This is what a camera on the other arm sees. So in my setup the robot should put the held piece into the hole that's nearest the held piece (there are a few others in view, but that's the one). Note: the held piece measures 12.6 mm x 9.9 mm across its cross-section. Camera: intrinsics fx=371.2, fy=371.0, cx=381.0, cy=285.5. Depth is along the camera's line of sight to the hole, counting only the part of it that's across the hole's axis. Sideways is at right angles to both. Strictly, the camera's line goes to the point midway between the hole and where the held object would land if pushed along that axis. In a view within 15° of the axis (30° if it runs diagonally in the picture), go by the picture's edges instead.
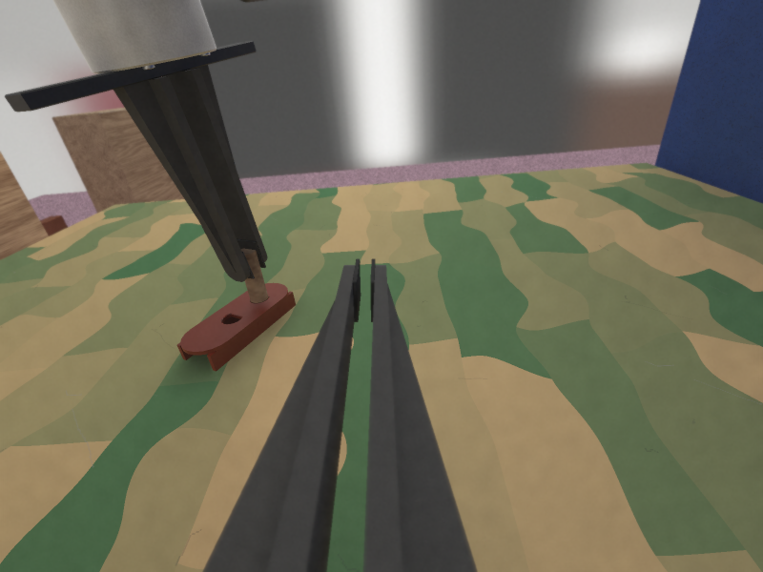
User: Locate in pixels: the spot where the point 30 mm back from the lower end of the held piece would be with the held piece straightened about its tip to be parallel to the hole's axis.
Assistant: (248, 260)
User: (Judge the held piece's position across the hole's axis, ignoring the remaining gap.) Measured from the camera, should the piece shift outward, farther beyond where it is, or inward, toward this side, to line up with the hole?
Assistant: Outward
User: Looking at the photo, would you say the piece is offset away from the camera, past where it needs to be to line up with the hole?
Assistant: No
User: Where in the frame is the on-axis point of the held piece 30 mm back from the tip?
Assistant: (248, 260)
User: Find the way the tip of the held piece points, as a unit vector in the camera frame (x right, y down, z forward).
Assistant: [0.08, 0.86, 0.50]
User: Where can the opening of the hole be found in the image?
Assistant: (259, 298)
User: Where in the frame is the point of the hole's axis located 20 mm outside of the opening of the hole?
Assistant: (252, 274)
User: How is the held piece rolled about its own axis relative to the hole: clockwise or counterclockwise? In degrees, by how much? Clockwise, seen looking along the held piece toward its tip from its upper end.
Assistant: 0°
